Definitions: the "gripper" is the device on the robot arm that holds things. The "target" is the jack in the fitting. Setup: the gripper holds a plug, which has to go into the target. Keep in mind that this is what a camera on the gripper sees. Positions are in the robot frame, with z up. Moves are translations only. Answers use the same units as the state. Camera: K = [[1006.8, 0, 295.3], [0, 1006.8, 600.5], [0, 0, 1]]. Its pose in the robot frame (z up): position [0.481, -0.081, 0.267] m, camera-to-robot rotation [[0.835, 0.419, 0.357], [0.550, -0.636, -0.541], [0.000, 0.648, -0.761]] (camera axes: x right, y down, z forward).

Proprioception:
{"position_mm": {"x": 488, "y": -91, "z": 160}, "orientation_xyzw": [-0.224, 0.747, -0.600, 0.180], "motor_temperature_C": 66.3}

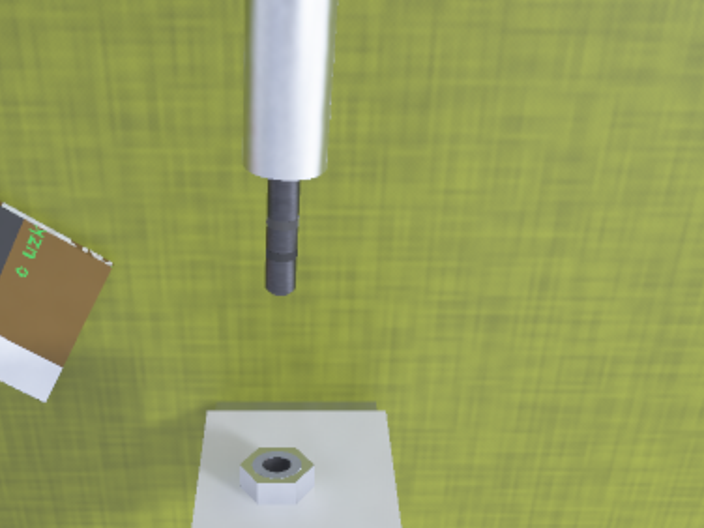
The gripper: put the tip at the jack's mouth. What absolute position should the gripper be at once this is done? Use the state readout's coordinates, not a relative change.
{"x": 500, "y": -110, "z": 161}
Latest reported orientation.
[-0.224, 0.747, -0.600, 0.180]
